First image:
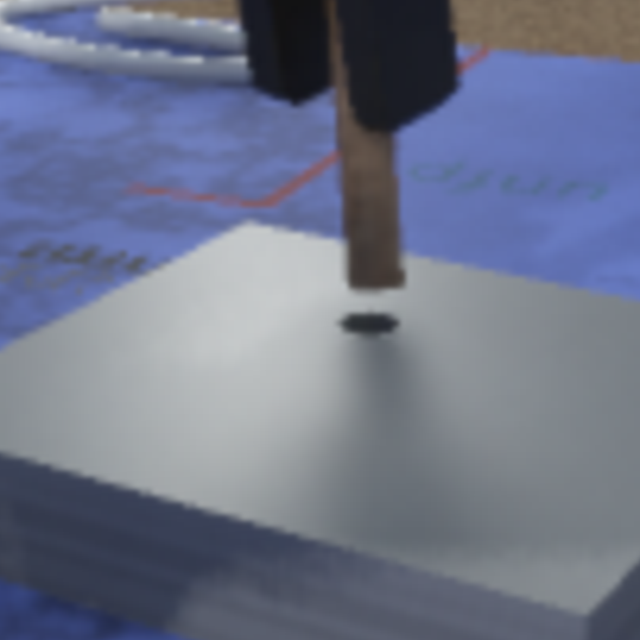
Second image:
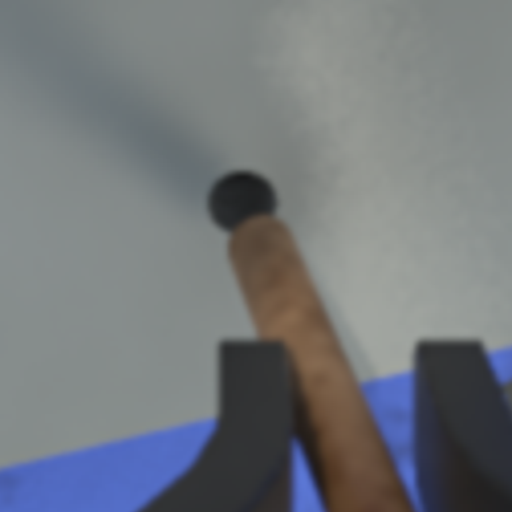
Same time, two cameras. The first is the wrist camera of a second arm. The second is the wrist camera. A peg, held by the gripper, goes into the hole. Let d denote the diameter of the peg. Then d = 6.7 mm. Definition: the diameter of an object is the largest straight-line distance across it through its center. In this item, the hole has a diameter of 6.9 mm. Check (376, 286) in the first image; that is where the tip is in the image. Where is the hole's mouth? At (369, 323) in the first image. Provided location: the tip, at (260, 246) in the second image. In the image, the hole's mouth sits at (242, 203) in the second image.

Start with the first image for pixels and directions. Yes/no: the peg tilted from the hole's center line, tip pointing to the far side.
No
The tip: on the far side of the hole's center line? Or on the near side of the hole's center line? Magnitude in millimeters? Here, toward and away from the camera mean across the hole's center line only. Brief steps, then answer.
The first image: tip at (376, 286), hole at (369, 323)
The second image: tip at (260, 246), hole at (242, 203)
Let g be the gap along the axis, d the offset away from the first image's camera, and s the offset to the right in the first image
s ≈ 0.8 mm
In the first image it looks 4.3 mm out along the axis: 0.93 g + 0.38 d = 4.3
In the second image it looks 1.4 mm across the axis (right is positive): 0.64 d - 0.77 s = 1.4
Solving: g = 3.3 mm, d = 3.2 mm
Answer: 3.2 mm to the far side
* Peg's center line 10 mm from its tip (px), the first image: (370, 201)
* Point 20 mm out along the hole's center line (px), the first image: (368, 158)
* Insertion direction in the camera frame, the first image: [0.00, 0.94, 0.34]
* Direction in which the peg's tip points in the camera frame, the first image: [0.07, 0.99, 0.13]
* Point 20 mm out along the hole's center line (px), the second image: (252, 315)
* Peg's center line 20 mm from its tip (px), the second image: (317, 384)
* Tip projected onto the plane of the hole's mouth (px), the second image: (258, 228)
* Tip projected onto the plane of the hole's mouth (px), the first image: (376, 313)
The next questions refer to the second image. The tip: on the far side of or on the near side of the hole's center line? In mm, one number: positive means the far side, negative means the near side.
2.9
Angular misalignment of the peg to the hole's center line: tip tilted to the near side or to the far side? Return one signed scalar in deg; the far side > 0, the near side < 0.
-7
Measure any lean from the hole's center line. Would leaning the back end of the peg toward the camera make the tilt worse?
No
